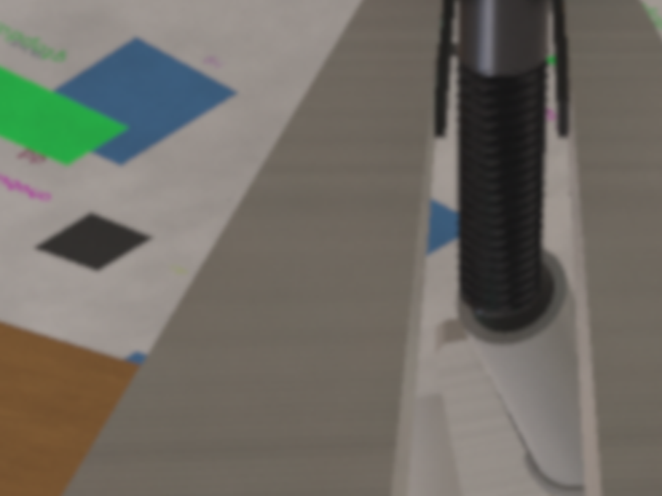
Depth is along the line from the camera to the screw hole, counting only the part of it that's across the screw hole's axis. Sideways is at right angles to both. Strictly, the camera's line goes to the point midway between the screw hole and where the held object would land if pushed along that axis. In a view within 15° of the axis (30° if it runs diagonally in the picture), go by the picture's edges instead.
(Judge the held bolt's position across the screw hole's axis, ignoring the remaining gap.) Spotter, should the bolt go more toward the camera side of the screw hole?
No
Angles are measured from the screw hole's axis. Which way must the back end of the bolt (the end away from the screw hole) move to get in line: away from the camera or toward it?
Toward it
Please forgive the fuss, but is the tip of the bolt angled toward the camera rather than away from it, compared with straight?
Yes
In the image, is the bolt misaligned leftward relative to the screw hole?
Yes
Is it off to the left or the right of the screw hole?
left
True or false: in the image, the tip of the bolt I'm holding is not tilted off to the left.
False
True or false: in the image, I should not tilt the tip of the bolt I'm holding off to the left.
True
